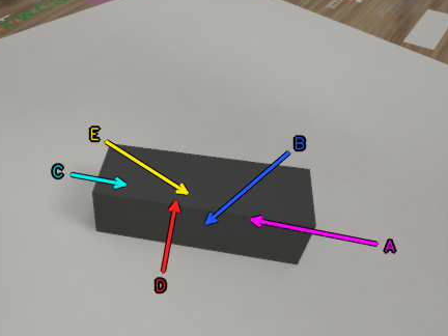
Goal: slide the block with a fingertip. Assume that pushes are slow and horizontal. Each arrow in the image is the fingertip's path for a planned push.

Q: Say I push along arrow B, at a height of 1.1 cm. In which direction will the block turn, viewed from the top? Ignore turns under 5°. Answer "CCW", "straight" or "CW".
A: CW
